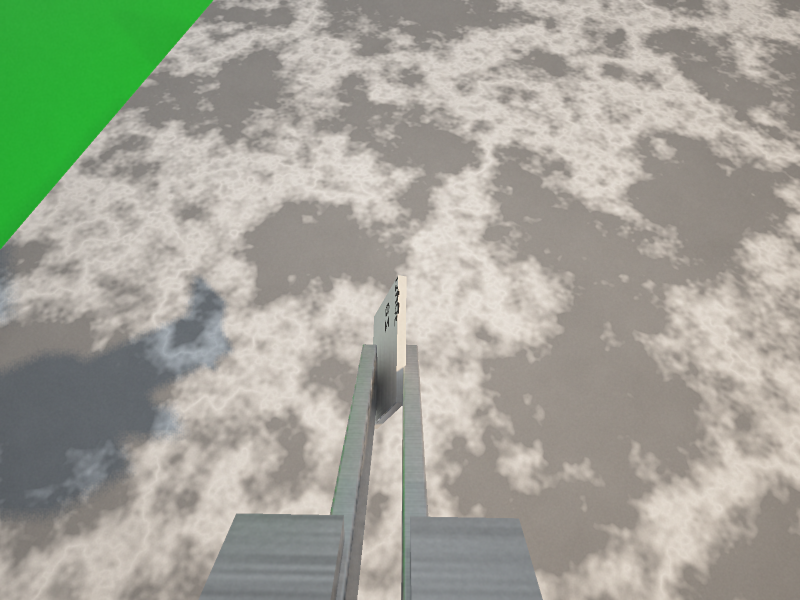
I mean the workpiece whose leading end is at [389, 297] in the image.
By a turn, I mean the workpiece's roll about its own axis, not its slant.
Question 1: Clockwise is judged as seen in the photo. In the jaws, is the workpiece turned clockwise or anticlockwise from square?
Clockwise
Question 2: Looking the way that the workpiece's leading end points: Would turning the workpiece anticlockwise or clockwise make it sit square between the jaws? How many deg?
17° anticlockwise
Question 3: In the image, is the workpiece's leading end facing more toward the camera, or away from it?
Away
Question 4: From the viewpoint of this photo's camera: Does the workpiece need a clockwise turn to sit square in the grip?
No
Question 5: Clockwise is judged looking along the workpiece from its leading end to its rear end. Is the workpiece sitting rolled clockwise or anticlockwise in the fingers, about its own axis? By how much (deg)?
17° anticlockwise
